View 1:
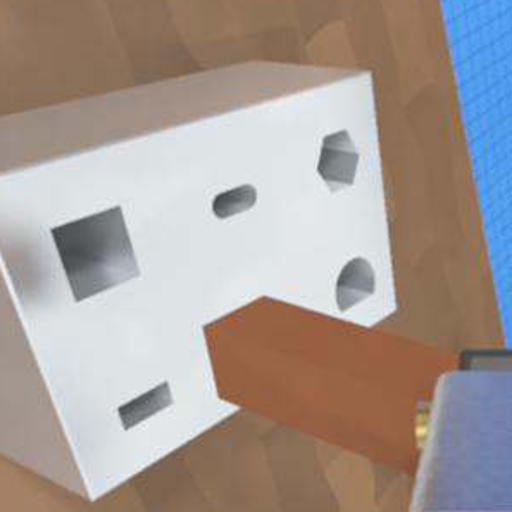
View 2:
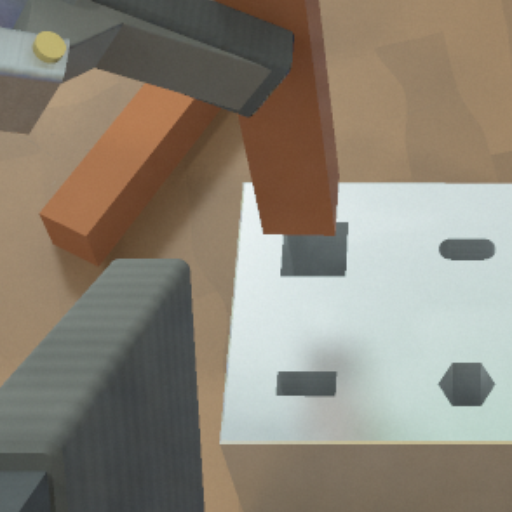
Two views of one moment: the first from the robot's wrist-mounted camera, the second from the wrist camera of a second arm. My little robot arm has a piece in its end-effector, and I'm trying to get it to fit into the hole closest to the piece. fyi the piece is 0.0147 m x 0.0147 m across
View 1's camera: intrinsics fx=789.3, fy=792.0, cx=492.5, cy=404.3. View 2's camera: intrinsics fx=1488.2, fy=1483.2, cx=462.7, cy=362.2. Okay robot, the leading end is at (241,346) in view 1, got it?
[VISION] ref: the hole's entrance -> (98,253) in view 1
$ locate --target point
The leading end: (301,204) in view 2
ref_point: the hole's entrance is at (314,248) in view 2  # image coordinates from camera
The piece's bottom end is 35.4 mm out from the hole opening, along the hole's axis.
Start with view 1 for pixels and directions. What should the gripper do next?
Move the piece 9 mm toward the top of the picture and 8 mm nearer to the camera. Then push it straight in.
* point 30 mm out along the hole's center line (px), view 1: (201,283)
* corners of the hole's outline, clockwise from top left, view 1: (49,228), (120,204), (140,275), (75,303)
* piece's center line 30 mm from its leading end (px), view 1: (369,391)
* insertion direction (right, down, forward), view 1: [-0.85, -0.26, 0.46]
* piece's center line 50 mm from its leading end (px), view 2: (276,50)
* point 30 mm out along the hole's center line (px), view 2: (301,172)
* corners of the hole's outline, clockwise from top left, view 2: (284,221), (348,221), (345,276), (280,276)
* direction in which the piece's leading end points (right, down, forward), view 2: [-0.01, 0.45, 0.89]
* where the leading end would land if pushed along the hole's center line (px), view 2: (316,292)
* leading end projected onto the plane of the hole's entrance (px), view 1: (120,306)
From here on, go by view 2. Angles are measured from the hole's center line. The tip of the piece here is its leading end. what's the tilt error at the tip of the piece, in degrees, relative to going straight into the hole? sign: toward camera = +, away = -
-1.7°
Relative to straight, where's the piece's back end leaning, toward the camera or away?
It's leaning toward the camera.
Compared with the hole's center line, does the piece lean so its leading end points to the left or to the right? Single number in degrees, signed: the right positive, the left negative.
-0.4
